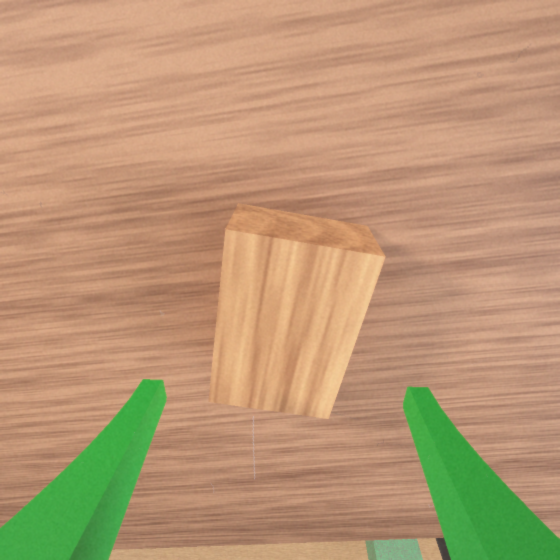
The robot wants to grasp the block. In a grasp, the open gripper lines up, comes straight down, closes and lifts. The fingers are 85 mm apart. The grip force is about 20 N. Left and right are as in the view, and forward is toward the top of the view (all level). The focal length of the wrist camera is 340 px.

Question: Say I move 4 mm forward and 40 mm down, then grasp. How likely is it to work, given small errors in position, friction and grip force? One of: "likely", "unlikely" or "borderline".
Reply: likely
